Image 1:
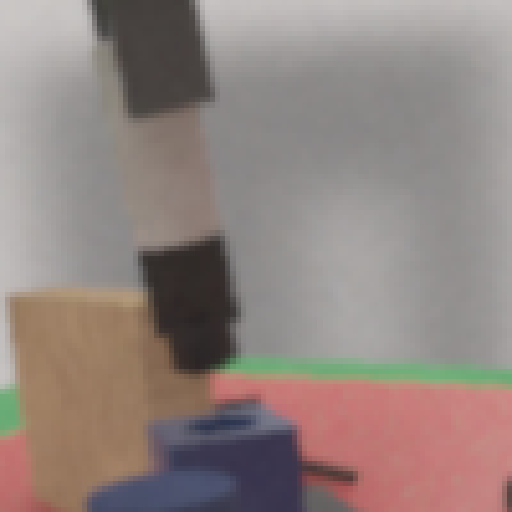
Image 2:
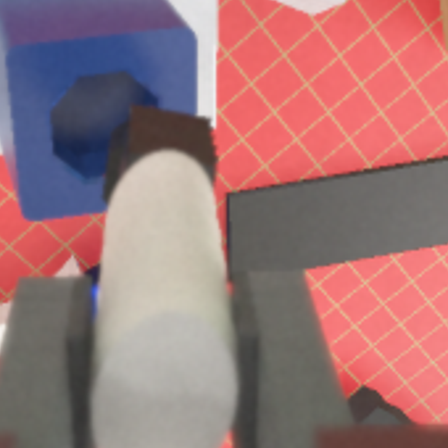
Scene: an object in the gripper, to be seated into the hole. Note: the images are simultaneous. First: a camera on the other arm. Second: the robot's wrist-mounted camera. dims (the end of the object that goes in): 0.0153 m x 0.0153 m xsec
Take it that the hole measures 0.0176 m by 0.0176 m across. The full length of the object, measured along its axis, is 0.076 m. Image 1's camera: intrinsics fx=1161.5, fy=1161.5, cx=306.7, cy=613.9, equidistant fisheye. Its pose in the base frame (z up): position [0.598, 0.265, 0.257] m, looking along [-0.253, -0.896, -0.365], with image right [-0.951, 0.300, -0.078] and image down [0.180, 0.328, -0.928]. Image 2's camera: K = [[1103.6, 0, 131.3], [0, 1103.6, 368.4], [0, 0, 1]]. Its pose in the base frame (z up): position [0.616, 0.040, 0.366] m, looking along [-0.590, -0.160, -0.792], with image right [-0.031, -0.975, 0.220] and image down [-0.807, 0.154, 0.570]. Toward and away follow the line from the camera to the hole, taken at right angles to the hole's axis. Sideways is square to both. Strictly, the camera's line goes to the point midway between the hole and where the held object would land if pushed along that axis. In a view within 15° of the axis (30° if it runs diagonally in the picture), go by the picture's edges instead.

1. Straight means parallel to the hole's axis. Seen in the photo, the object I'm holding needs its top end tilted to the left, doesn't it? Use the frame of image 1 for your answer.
No

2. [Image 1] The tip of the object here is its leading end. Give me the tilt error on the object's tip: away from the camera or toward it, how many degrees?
Away from the camera, 15°

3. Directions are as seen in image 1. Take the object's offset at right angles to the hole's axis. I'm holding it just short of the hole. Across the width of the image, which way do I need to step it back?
To the right.

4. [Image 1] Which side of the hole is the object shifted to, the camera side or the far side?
The far side, 4.9 mm.

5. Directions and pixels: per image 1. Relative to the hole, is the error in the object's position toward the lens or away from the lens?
Away from the lens

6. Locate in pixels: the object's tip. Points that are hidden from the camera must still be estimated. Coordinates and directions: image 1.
(206, 360)

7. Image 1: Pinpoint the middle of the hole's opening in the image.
(219, 424)

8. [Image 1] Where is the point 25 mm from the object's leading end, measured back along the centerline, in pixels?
(184, 260)

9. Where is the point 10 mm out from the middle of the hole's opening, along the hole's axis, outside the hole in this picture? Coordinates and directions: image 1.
(215, 381)

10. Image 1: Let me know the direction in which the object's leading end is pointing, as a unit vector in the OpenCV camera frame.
[0.15, 0.79, 0.59]

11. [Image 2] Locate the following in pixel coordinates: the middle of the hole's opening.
(106, 128)

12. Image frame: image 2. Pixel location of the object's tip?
(158, 158)

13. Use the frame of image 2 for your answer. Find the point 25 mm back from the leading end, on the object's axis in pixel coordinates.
(159, 213)

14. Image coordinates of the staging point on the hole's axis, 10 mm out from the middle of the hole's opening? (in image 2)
(119, 154)

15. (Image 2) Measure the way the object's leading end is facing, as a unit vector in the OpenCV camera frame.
[0.02, -0.46, 0.89]

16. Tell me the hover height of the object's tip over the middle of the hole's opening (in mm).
14.2

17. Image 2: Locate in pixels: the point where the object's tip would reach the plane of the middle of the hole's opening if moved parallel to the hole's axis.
(137, 121)

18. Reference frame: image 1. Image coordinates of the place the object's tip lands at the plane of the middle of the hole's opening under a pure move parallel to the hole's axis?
(212, 420)
